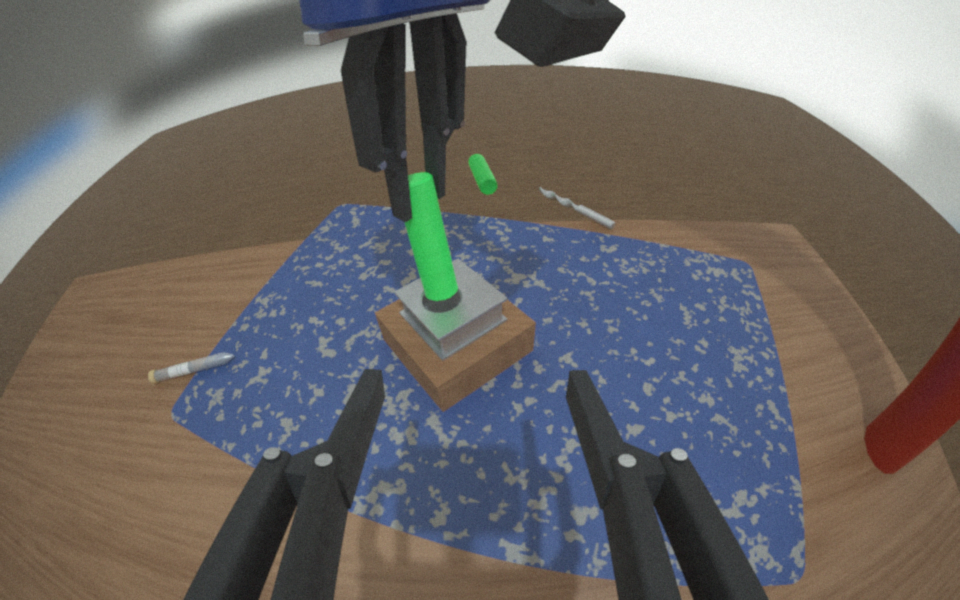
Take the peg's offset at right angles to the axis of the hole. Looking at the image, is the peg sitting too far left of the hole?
No

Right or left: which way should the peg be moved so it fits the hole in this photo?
left

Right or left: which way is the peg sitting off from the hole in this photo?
right

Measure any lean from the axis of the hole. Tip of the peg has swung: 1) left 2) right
2

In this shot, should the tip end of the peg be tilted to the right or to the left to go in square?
It should be tilted to the left.

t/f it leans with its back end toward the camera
false
